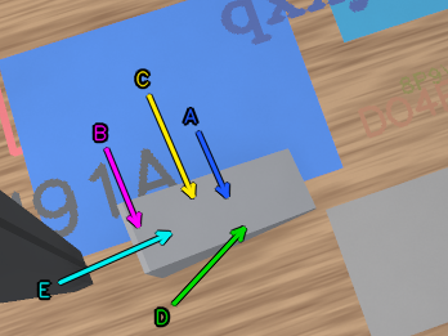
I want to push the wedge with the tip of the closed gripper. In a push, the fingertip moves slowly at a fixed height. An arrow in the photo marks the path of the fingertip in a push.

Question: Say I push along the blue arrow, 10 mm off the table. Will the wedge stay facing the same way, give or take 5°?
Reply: No.
